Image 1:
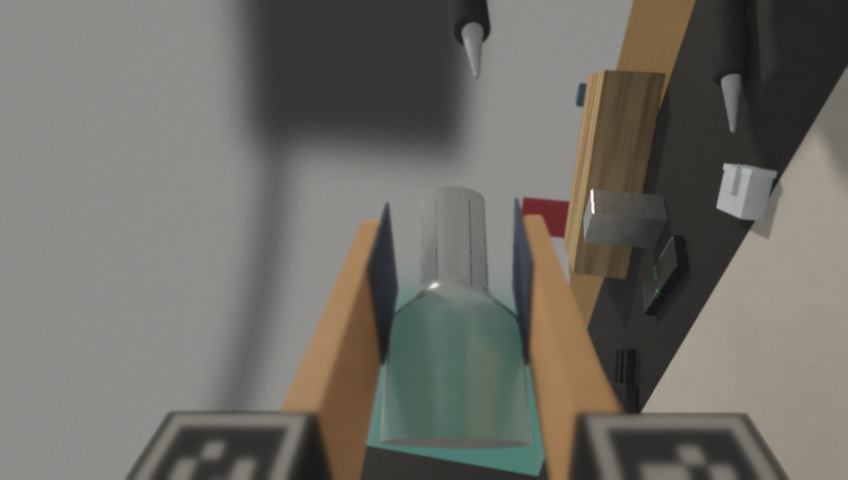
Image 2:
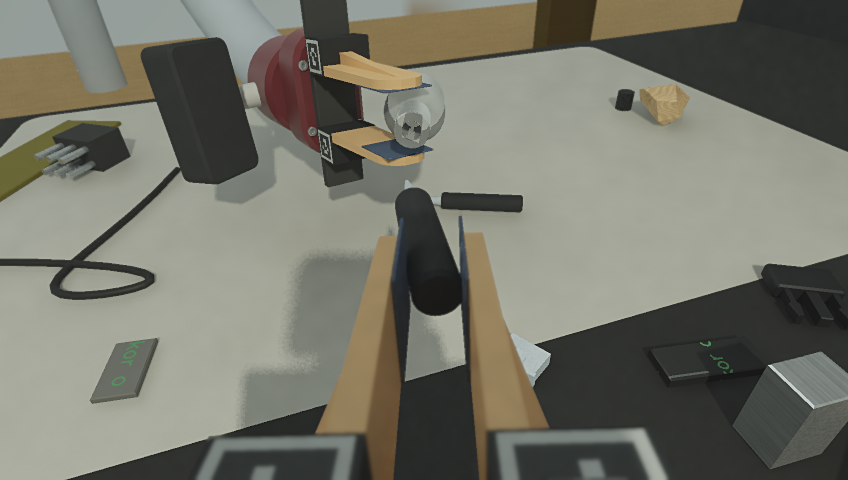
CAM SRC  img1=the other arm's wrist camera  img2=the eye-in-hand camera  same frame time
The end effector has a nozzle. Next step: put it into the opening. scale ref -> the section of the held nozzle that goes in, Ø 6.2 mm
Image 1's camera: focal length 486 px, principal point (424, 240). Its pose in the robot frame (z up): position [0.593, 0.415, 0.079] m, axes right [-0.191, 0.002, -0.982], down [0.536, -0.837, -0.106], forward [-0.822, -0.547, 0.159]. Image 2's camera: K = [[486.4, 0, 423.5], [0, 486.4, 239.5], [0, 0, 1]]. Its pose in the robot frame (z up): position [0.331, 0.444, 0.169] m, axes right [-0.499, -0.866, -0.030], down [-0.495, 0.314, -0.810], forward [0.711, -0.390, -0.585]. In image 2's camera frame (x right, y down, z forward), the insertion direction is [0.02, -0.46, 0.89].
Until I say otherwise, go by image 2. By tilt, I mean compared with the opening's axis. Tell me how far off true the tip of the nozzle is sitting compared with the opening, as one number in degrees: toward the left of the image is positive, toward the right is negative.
8°
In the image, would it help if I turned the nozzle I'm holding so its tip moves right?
Yes
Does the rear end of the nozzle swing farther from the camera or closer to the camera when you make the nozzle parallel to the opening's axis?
farther
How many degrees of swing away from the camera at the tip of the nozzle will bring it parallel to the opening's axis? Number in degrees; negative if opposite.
-4
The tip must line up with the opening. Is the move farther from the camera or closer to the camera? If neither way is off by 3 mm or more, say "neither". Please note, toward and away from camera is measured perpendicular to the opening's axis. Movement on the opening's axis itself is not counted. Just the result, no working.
closer
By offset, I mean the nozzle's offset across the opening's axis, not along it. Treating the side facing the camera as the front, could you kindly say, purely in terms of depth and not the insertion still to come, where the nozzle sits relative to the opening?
Behind it
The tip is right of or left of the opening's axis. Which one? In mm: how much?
right, 1.2 mm
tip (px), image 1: (477, 77)
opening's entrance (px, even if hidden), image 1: (453, 202)
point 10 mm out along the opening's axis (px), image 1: (452, 167)
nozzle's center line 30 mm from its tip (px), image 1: (470, 15)
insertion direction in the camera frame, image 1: [-0.02, 0.90, -0.44]
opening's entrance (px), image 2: (411, 130)
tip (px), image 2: (406, 181)
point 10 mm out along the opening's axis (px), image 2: (410, 137)
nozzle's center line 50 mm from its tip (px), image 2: (425, 247)
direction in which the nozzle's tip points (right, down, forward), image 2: [-0.12, -0.42, 0.90]
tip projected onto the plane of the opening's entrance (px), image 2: (411, 147)
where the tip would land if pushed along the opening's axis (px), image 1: (482, 200)
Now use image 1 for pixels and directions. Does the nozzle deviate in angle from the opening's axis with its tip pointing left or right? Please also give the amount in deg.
right, 2°
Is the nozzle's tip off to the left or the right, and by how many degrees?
The right, 2°
